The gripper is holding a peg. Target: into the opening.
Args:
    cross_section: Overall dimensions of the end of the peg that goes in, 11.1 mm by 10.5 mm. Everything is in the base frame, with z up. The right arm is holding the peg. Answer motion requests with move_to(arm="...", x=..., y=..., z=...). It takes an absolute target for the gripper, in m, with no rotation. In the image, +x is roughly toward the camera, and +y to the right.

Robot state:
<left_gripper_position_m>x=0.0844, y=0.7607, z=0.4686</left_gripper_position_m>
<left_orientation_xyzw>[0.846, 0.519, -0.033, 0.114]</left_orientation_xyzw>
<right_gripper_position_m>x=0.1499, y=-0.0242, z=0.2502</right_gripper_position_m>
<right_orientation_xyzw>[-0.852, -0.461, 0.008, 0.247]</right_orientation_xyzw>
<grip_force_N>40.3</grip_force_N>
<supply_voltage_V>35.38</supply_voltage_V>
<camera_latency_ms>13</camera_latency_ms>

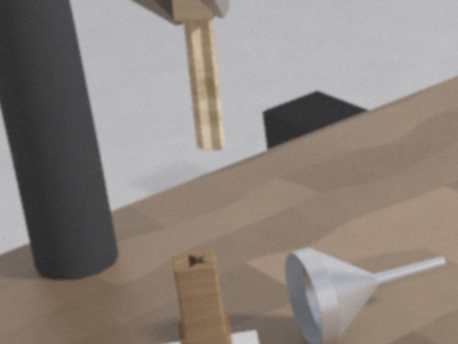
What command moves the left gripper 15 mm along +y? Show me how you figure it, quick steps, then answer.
Now at x=0.0844, y=0.7607, z=0.4686
Move by x=0.0000, y=0.0150, z=0.0000
x: 0.0844 + 0.0000 = 0.0844
y: 0.7607 + 0.0150 = 0.7757
z: 0.4686 + 0.0000 = 0.4686
So: move_to(arm="left", x=0.0844, y=0.7757, z=0.4686)
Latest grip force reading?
40.3 N
